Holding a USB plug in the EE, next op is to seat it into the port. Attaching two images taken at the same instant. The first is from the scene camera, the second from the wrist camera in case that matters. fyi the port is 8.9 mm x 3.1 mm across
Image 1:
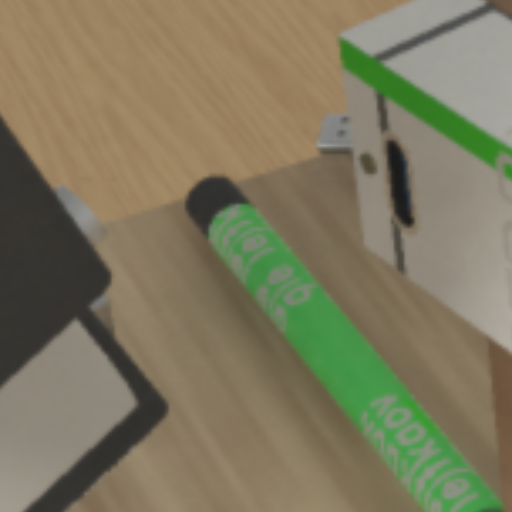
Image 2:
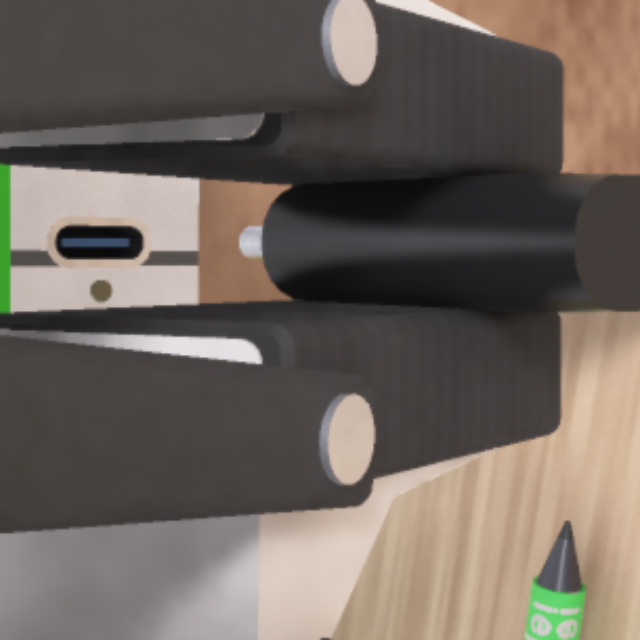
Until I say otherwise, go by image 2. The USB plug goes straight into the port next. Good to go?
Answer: Yes. It's lined up and straight, so guide it straight in.

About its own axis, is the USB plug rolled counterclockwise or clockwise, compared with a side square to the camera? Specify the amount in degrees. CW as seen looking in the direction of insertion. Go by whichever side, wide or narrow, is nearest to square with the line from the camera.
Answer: clockwise, 0.4°

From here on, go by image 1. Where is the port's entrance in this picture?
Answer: x=400, y=183

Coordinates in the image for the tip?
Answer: x=108, y=326

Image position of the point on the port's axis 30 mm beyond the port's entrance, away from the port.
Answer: x=92, y=334

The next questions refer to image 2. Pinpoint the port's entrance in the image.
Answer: x=100, y=242

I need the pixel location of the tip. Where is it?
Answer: x=283, y=242

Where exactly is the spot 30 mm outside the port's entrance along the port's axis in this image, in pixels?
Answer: x=294, y=242

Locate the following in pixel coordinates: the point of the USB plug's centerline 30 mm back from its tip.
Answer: x=562, y=243

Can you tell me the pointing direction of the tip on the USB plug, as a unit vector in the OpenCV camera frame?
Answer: [-0.64, -0.01, 0.77]

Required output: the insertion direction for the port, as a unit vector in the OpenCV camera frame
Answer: [-0.65, -0.01, 0.76]

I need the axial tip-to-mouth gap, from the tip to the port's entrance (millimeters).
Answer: 28.6 mm

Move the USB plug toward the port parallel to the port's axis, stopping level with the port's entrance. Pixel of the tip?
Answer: x=100, y=242

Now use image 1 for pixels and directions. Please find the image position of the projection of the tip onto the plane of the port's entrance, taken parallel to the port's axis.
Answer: x=400, y=183
